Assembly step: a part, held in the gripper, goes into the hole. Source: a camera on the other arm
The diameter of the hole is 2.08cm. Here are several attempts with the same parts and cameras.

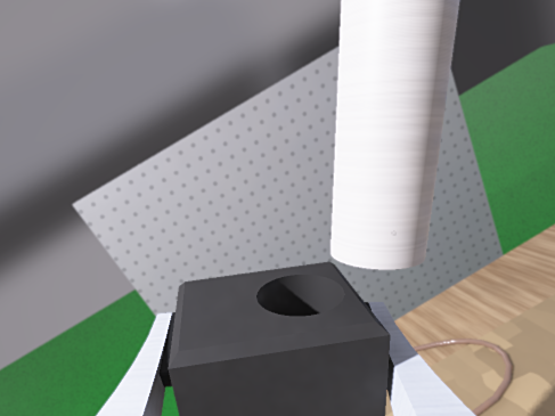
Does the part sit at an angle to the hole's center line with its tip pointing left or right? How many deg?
left, 3°
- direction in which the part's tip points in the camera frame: [0.03, 0.93, 0.35]

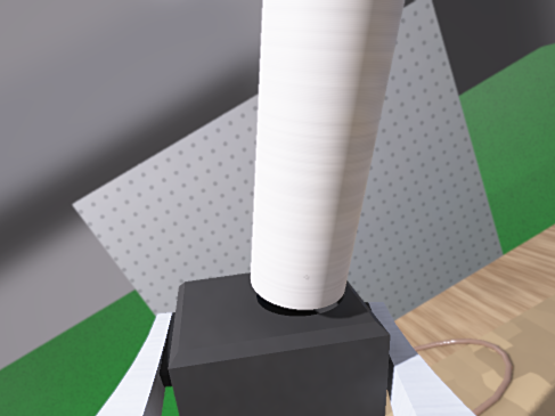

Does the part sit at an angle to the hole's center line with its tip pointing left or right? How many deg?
left, 9°

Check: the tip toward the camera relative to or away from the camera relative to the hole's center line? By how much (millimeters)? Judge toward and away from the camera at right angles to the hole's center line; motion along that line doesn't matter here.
toward, 6.7 mm
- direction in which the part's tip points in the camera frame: [-0.04, 0.84, 0.54]

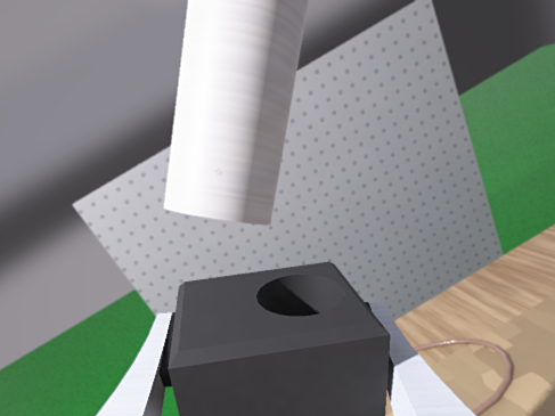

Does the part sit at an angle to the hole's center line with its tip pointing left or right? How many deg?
left, 15°

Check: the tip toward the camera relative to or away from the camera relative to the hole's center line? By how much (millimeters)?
toward, 9.9 mm
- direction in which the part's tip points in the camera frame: [-0.16, 0.97, 0.18]
